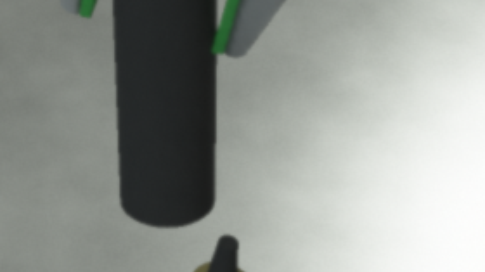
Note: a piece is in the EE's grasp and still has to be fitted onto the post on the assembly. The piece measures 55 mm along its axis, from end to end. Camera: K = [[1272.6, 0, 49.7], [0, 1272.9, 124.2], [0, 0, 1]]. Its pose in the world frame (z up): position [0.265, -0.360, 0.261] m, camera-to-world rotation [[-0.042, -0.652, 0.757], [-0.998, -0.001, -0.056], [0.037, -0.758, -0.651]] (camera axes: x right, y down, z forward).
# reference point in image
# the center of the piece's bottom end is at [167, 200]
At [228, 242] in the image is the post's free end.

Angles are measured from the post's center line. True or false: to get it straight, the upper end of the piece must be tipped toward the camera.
True
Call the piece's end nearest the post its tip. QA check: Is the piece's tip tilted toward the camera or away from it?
The tip is tilted 7.2° toward the camera.
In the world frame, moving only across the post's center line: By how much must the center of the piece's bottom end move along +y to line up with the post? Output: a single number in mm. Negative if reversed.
-11
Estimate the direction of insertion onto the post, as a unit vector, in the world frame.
[0.00, 0.00, -1.00]
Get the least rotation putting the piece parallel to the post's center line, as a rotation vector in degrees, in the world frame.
[5, -9, 0]
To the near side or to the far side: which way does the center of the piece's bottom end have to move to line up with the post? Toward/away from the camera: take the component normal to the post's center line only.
near side
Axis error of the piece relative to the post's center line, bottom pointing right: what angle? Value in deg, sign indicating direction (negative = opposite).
+7.1
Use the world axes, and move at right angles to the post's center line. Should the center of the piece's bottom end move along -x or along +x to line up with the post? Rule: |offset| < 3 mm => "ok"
-x
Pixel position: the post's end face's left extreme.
[218, 240]
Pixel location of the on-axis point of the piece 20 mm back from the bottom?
[166, 101]
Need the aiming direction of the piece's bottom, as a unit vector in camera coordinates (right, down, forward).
[0.06, 0.84, 0.53]
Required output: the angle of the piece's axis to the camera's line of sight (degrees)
54.2
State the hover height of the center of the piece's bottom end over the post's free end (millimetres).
6
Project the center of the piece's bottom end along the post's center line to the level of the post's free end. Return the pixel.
[163, 226]
